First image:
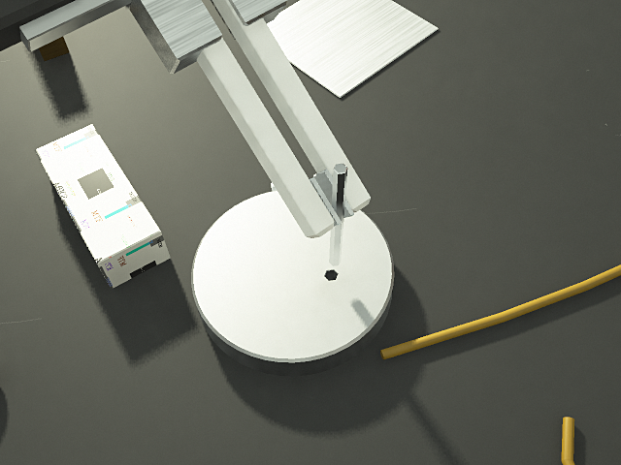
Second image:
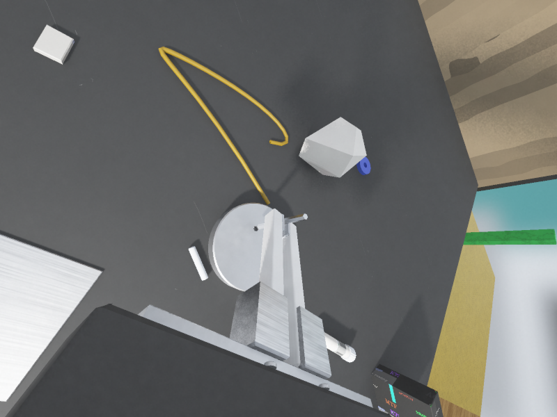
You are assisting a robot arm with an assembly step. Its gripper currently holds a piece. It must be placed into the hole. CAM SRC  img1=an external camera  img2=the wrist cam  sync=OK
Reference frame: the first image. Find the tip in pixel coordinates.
(334, 261)
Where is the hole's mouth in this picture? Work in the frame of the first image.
(331, 275)
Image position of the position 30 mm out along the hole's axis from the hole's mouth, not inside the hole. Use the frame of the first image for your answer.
(331, 238)
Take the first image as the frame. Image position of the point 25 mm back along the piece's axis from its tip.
(336, 232)
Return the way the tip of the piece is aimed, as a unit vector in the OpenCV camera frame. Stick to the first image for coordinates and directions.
[0.02, 0.53, 0.85]
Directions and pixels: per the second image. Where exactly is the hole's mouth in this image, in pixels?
(256, 228)
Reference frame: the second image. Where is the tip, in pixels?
(259, 226)
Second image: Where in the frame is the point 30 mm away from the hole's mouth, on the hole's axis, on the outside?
(271, 226)
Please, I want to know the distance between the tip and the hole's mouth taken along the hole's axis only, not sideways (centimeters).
0.9
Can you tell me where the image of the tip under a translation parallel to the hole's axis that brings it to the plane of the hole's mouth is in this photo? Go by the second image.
(254, 227)
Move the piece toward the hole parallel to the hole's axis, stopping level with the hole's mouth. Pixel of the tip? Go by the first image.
(334, 272)
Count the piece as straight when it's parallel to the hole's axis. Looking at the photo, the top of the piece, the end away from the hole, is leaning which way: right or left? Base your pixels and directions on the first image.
right
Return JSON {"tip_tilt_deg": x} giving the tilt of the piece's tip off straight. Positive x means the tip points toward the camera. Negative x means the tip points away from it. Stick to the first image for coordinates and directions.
{"tip_tilt_deg": -2}
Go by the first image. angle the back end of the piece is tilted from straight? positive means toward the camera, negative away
+2°
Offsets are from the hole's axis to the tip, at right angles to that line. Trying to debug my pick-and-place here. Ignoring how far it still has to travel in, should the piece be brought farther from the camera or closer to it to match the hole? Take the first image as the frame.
Closer
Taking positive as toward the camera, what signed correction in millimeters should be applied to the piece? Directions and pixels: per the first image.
+1 mm
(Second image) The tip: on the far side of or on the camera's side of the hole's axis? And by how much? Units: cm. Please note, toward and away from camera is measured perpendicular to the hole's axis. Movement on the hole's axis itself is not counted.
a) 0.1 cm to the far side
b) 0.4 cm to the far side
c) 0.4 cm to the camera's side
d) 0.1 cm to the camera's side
d
